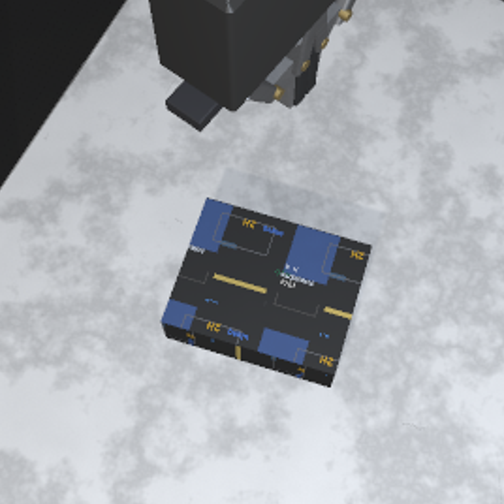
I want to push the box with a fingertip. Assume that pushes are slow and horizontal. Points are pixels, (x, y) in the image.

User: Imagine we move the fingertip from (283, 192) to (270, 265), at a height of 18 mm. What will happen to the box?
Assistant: It slides along with almost no turn.
